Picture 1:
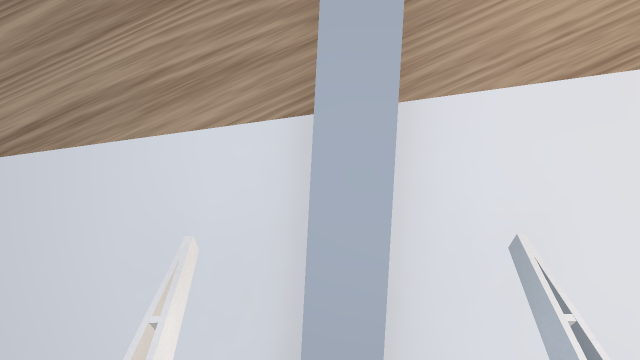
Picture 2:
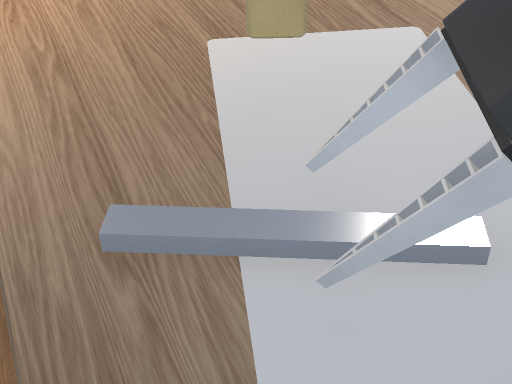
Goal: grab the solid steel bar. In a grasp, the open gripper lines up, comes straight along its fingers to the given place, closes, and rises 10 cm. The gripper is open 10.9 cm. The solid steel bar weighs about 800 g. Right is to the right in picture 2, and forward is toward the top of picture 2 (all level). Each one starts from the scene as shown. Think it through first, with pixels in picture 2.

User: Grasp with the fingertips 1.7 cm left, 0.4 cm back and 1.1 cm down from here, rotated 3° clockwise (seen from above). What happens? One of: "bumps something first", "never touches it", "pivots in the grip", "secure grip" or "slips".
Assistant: Open fingertips: [285, 300] and [288, 186]
Their height above the table: 0.7 cm
Way in: clear.
The fingers overlap it by 1.5 cm from their tips.
Width at the pads: 2.9 cm
Once gripped, the pads press on it head-on.
Weight: about 800 g
Center of mass: [291, 233]
The pads can hold that.
Answer: secure grip

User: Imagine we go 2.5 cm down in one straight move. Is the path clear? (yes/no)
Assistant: Path of the gripper's tip: [314, 219] to [312, 249]
Height above the table: 1.8 cm to -0.6 cm
After 1.6 cm, a finger hits the table at [312, 190].
Answer: no

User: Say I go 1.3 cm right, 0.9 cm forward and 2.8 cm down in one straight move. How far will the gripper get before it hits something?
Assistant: Path of the gripper's tip: [314, 219] to [332, 244]
Height above the table: 1.8 cm to -1.0 cm
After 1.9 cm, a finger hits the table at [323, 186].
Answer: About 1.9 cm

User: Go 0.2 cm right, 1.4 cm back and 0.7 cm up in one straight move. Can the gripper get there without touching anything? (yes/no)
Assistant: Path of the gripper's tip: [314, 219] to [319, 225]
Height above the table: 1.8 cm to 2.5 cm
Nothing is in the way.
Answer: yes

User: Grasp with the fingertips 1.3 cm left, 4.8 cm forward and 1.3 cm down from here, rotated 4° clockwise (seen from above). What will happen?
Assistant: Open fingertips: [287, 242] and [292, 146]
Their height above the table: 0.6 cm
Way in: a finger hits the solid steel bar at [311, 234].
Answer: A finger hits the solid steel bar on the way in.
